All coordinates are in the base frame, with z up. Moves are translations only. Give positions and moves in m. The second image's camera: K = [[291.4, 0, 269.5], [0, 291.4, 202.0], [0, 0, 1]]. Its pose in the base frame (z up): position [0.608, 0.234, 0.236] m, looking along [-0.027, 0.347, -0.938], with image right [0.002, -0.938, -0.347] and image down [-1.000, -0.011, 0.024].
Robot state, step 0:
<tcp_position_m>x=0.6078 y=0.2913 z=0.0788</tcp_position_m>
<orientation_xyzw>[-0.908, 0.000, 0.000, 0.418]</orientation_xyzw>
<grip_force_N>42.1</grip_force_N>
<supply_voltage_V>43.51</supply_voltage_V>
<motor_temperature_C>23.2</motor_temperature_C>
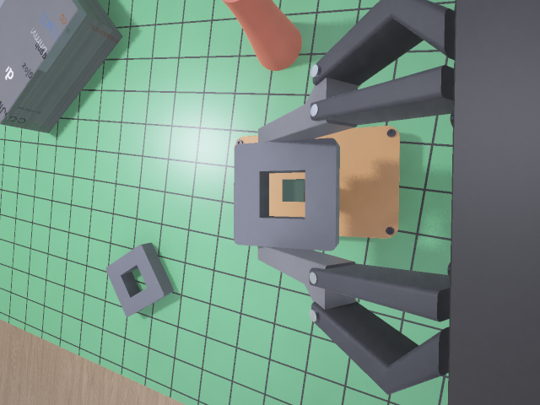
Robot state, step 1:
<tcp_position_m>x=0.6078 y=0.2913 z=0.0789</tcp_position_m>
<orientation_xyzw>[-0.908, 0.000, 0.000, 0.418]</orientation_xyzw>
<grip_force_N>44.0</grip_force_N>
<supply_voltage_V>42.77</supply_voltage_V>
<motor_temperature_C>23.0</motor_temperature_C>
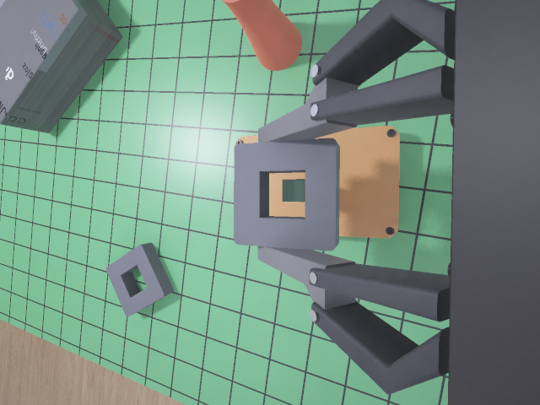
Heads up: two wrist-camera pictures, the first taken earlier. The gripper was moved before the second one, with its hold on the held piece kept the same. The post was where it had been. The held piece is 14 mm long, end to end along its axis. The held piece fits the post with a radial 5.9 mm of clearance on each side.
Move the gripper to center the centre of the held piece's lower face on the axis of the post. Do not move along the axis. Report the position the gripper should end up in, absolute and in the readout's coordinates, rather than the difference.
x=0.6102 y=0.2898 z=0.0789
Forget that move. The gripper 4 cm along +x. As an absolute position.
x=0.6478 y=0.2913 z=0.0789
